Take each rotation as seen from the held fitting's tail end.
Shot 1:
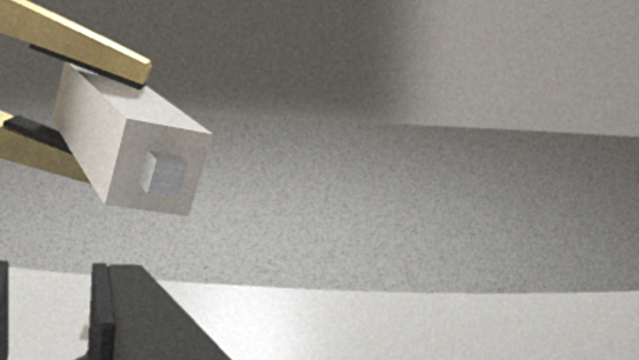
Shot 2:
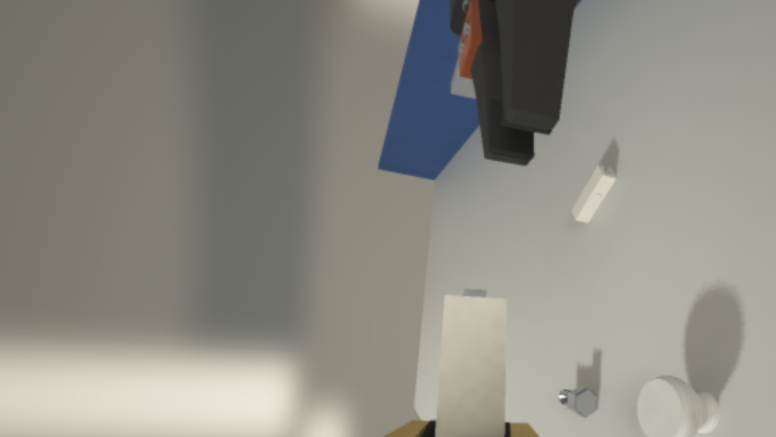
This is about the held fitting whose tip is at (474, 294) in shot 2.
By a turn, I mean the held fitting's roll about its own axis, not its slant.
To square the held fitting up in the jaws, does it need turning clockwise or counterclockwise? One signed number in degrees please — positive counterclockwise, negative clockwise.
+7
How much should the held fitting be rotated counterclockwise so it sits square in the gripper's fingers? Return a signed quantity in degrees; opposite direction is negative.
+7
